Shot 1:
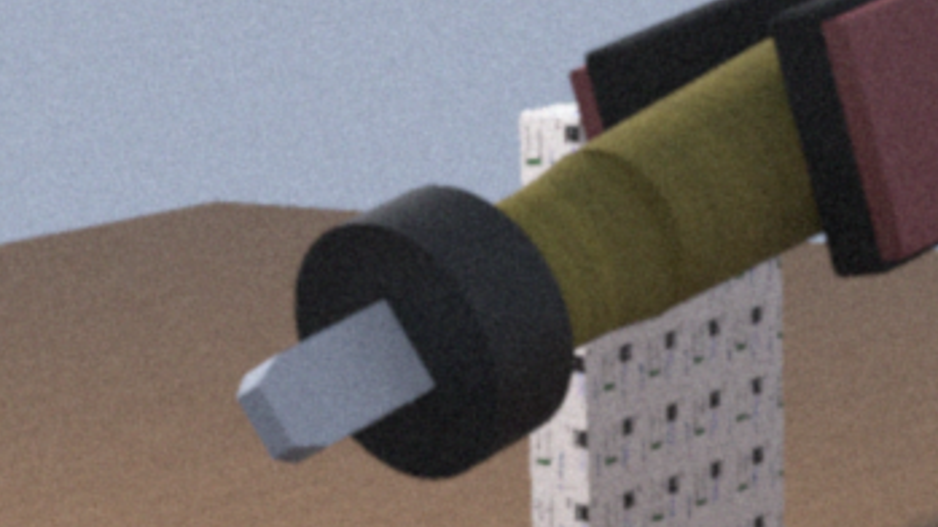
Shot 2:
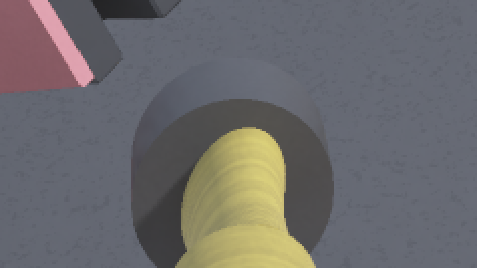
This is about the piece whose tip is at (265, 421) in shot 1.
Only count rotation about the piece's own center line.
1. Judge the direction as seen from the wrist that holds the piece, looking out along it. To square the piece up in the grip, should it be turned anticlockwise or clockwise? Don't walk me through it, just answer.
anticlockwise
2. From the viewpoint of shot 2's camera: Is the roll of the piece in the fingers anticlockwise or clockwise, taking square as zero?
clockwise
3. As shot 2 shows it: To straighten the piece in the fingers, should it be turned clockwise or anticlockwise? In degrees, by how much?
19° anticlockwise
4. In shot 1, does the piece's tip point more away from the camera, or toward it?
toward
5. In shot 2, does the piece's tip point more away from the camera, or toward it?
away
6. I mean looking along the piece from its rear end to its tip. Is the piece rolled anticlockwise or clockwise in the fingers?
clockwise
